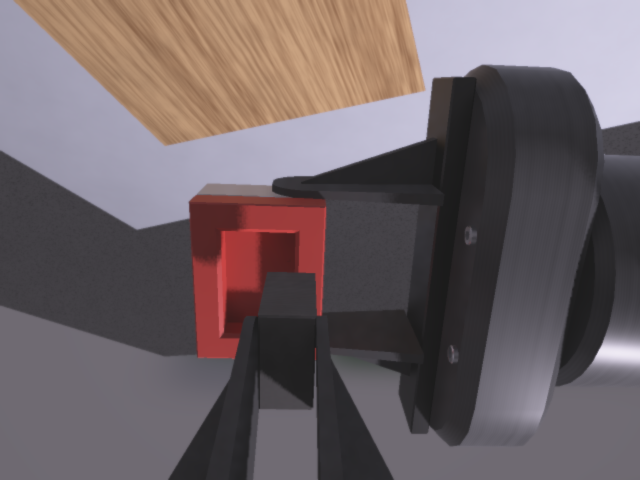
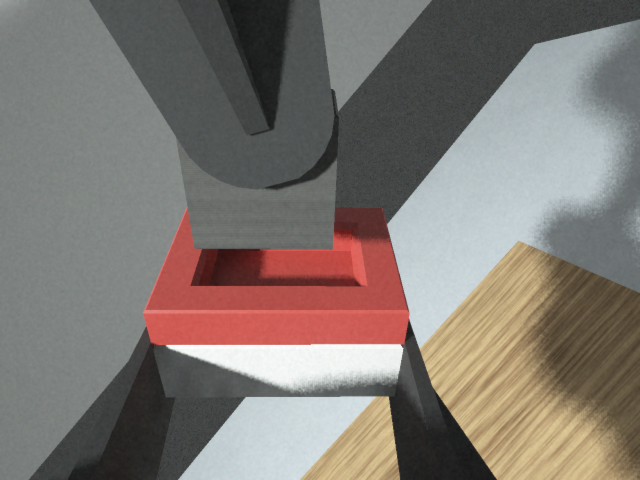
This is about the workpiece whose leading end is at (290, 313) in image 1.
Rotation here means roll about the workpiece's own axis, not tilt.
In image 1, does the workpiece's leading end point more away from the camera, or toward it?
away
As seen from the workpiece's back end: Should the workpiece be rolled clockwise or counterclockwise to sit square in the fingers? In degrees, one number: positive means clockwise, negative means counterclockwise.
-2
